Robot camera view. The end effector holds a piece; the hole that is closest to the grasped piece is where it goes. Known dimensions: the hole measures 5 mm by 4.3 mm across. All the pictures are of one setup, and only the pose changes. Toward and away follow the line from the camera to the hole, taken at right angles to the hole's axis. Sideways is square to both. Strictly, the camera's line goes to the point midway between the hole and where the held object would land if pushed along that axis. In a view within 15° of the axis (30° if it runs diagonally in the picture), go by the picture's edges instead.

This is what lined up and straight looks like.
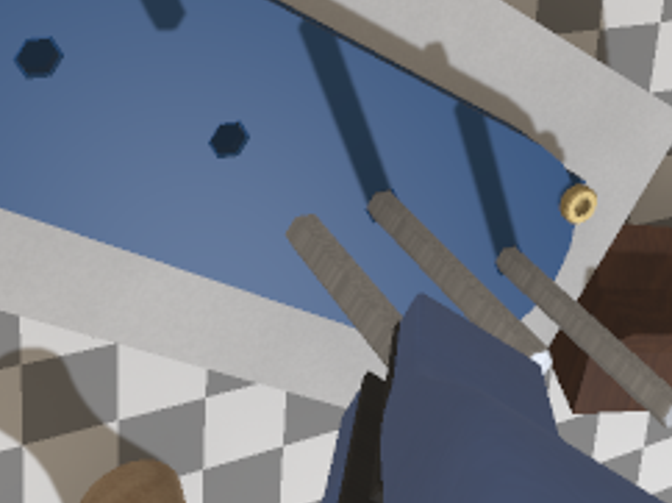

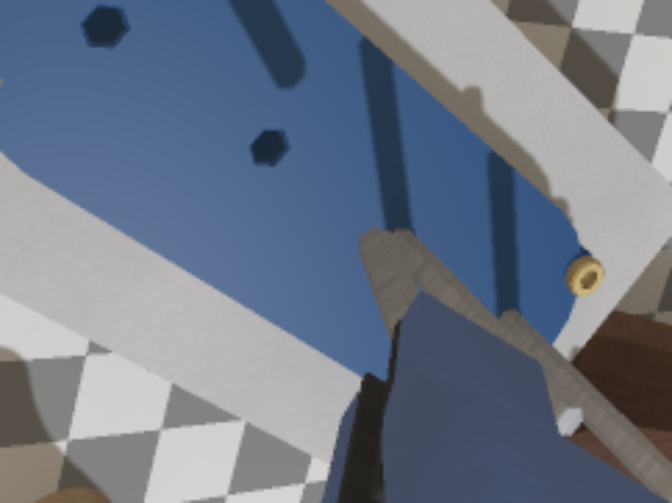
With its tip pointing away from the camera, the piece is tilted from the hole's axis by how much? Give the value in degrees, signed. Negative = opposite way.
17
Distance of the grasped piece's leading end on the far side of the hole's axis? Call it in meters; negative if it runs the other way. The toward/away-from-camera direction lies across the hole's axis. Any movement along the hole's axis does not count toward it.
0.0076
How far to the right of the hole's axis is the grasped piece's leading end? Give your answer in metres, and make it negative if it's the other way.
0.0018
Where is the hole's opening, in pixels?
x=269, y=147
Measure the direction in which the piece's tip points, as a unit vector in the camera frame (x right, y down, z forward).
[-0.22, -0.20, 0.96]
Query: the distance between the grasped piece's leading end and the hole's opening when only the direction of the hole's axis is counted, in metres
0.0188 m

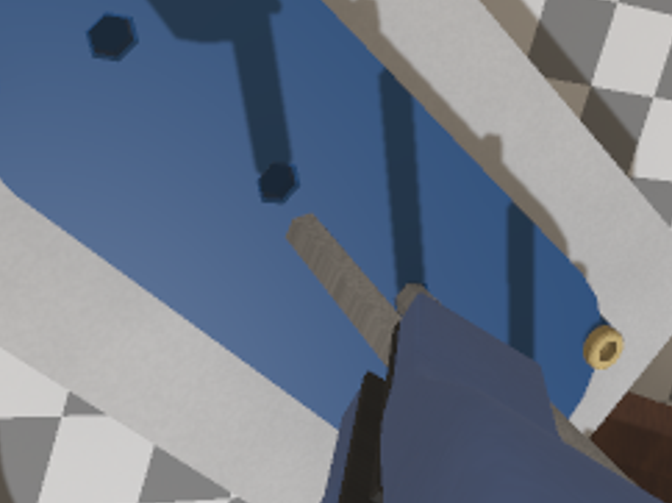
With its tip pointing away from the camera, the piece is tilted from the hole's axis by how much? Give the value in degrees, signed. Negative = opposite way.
-2
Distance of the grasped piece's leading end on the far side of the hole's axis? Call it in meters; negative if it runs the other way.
0.0024
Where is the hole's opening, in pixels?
x=278, y=183
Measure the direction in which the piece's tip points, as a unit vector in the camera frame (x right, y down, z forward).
[-0.49, -0.30, 0.82]
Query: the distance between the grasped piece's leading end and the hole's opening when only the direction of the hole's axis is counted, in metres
0.0068 m

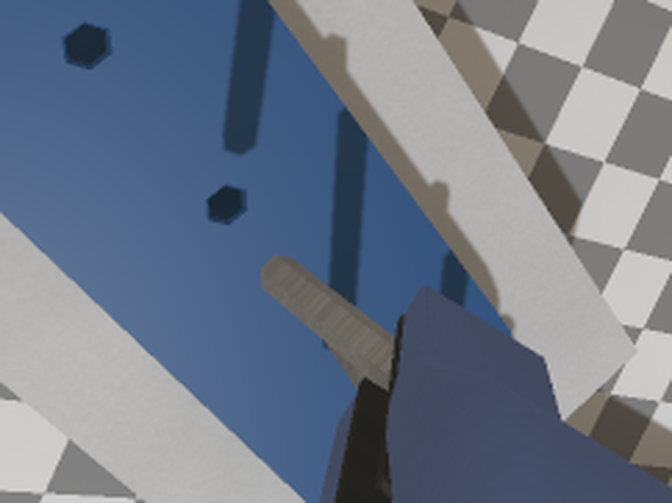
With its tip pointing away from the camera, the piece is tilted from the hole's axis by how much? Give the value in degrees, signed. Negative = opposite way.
3
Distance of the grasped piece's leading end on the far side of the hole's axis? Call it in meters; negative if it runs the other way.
0.0026
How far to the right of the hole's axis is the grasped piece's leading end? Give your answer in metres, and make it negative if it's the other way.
0.0004
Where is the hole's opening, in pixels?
x=227, y=204
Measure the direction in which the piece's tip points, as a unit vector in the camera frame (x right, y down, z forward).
[-0.58, -0.17, 0.80]
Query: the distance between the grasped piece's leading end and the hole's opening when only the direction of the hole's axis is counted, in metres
0.0131 m

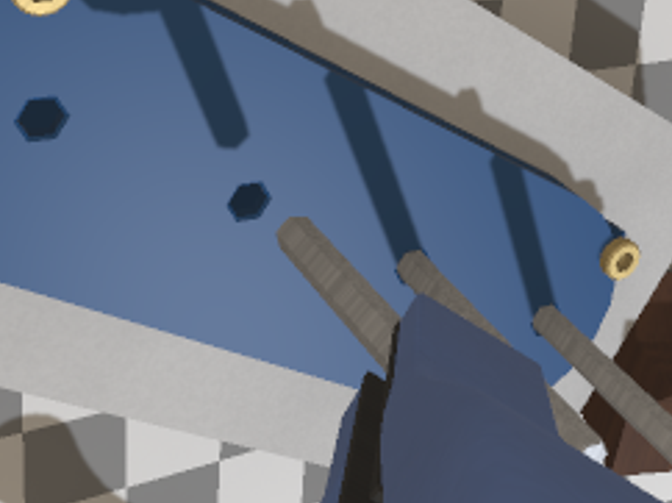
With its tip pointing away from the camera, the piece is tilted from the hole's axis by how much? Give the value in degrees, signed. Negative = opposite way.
-2
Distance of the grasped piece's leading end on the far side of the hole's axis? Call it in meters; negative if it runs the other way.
-0.0007
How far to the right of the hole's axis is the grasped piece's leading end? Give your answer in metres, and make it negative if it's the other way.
0.0018
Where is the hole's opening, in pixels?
x=249, y=201
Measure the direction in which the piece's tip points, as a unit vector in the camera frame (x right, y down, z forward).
[-0.53, -0.30, 0.79]
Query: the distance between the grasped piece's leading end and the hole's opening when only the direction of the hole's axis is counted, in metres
0.0110 m

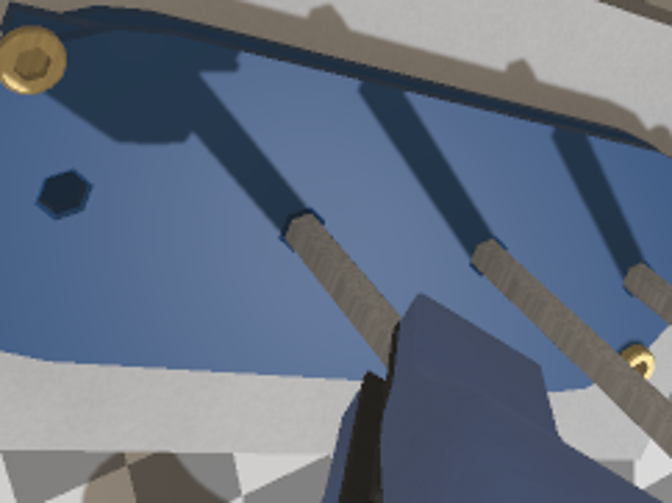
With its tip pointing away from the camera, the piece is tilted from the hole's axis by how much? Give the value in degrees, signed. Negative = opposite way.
0
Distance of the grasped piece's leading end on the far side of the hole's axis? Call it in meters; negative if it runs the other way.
0.0000
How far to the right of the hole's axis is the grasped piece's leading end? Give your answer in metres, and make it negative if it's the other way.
0.0000
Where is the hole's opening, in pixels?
x=302, y=229
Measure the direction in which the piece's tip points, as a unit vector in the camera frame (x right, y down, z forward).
[-0.49, -0.30, 0.82]
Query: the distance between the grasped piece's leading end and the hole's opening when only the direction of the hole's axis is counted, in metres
0.0002 m
